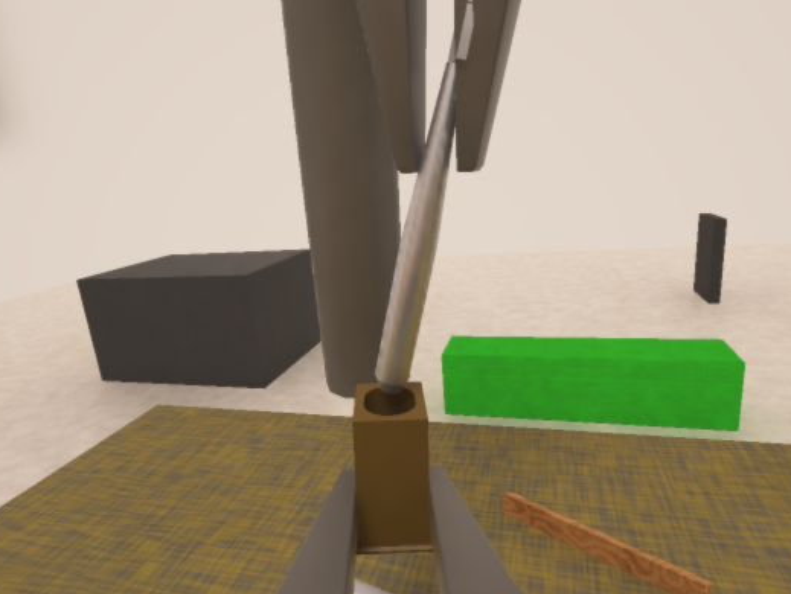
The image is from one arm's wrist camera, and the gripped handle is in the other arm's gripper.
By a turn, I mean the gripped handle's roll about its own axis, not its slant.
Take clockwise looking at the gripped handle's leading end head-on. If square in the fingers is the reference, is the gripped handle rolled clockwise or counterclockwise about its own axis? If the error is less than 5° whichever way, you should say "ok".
Clockwise
